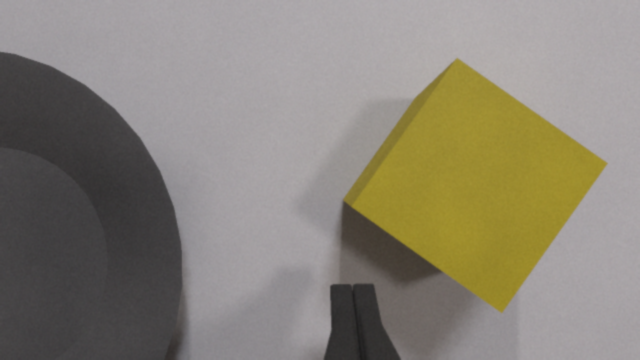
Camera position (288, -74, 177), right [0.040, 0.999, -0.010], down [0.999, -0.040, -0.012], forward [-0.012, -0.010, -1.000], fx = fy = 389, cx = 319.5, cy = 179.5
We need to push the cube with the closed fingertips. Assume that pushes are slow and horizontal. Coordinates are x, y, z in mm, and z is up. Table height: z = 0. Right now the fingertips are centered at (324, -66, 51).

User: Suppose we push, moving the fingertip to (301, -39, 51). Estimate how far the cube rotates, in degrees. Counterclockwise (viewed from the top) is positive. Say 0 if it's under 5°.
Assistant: 0

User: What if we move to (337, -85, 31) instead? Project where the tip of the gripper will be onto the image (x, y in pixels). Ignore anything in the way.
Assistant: (298, 316)

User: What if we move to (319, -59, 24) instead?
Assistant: (364, 262)

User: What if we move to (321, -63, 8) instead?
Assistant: (352, 259)

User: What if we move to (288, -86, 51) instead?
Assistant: (287, 186)

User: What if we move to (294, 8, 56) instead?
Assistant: (588, 194)
